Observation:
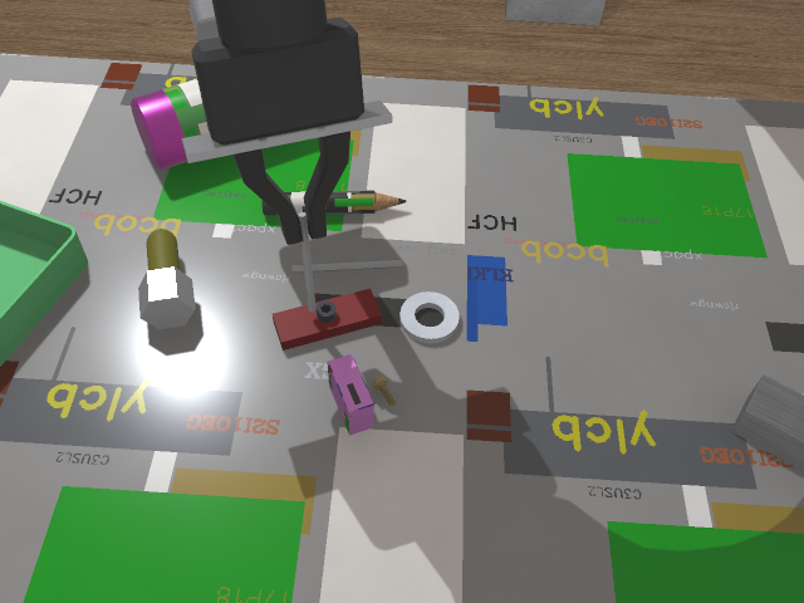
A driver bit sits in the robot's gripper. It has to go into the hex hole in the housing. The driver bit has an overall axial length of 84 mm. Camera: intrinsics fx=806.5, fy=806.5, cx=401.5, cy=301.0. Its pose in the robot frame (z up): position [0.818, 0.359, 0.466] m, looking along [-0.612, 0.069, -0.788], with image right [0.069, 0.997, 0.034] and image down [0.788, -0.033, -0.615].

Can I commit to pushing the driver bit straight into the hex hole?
Not yet. Swing the driver bit's rear end 8.0° toward the viewer, pivoting on its tip. Shift the driver bit 9.6 mm to the right. Then guide it straight in.
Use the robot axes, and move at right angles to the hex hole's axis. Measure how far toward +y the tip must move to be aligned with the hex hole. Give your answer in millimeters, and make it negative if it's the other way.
9.6
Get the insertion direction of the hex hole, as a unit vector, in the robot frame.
[0.00, 0.00, -1.00]
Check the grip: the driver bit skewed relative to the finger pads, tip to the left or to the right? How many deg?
0.8° left
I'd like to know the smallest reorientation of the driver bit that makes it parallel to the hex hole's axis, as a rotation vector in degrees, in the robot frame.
[-1, 8, 0]
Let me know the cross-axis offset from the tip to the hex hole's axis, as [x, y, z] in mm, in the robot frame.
[-0.9, 9.6, 0.0]
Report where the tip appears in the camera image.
(312, 309)
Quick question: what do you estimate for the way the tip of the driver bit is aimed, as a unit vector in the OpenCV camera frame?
[0.00, 0.72, 0.70]
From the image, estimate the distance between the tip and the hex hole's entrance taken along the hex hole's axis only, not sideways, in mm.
0.5
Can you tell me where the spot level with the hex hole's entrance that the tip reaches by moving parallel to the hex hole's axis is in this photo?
(312, 310)
